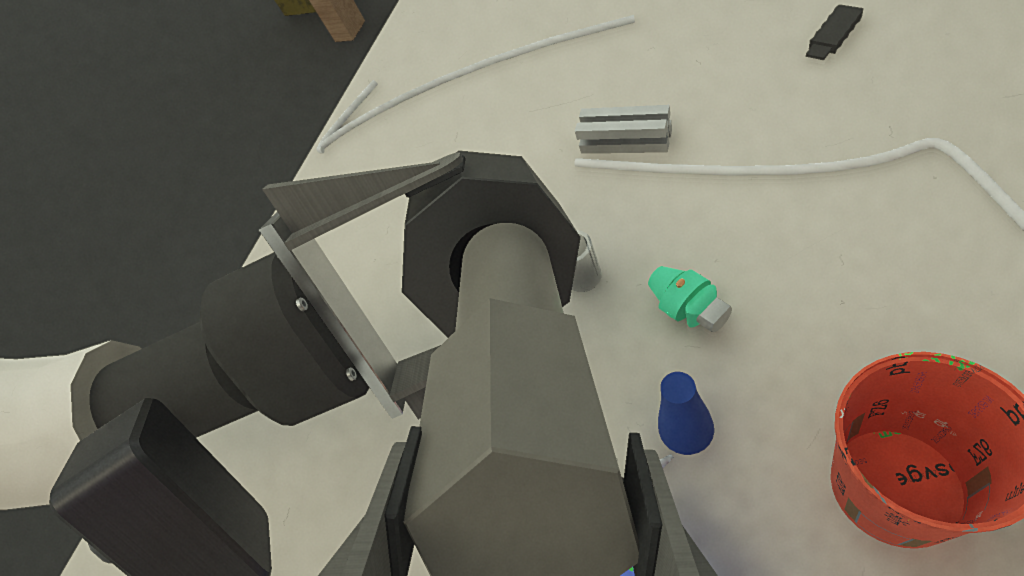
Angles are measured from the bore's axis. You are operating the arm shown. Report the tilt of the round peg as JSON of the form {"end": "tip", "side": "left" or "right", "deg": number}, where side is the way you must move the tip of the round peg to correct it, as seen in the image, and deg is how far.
{"end": "tip", "side": "left", "deg": 4.0}

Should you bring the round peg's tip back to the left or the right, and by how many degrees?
The left, 4.0°

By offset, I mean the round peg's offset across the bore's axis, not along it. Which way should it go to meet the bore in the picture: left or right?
Left

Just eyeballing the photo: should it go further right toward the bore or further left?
It should go further left.

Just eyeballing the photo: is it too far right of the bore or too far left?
It's too far right.

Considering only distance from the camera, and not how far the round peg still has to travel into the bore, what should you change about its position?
Move it farther from the camera
